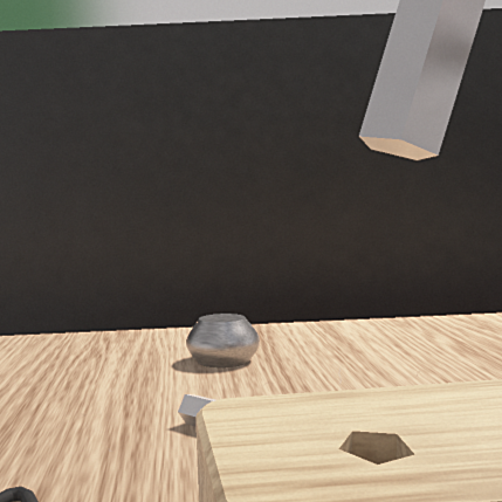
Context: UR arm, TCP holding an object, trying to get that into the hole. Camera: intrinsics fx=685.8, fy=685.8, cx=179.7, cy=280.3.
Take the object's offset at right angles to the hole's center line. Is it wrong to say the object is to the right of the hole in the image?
No
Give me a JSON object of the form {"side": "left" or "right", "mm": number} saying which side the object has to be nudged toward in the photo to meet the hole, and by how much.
{"side": "left", "mm": 2.0}
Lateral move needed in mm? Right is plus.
-2.0 mm
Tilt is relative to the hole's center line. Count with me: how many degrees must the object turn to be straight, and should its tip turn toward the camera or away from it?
15 degrees, away from the camera.
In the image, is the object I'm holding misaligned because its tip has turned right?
No
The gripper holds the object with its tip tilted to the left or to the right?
The tip is tilted to the left.
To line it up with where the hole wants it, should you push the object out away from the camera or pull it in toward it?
Push out
